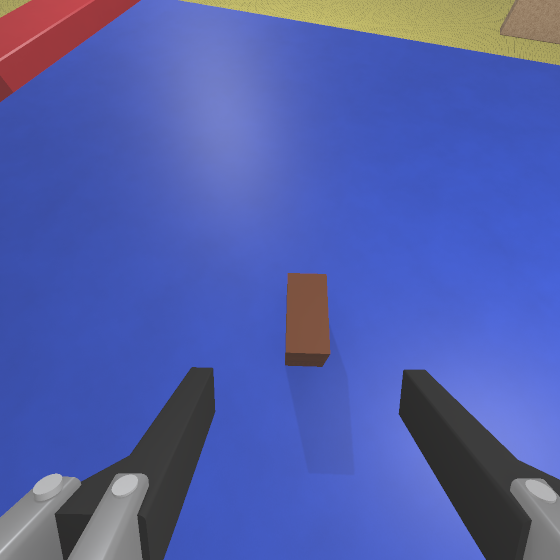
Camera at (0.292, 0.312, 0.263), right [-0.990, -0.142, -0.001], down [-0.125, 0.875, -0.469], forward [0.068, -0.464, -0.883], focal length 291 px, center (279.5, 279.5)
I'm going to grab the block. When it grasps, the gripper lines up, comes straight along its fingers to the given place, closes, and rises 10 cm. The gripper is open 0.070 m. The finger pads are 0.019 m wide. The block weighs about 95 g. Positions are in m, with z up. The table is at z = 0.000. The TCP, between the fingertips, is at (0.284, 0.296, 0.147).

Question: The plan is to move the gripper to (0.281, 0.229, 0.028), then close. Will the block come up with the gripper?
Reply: Yes

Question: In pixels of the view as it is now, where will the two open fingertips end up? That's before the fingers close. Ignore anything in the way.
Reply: (266, 326) and (348, 326)

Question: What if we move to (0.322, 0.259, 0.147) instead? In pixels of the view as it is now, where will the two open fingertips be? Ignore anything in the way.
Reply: (151, 289) and (308, 291)

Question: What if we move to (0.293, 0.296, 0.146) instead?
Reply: (192, 387) and (377, 389)

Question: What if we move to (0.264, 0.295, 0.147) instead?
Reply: (267, 395) and (455, 397)

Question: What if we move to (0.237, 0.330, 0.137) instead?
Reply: (329, 519) and (535, 522)

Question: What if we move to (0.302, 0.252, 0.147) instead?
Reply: (200, 280) and (355, 282)

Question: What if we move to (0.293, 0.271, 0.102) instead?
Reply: (226, 351) and (352, 353)

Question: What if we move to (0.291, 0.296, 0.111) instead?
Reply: (215, 398) and (359, 399)

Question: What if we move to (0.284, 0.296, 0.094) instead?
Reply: (234, 403) and (364, 405)
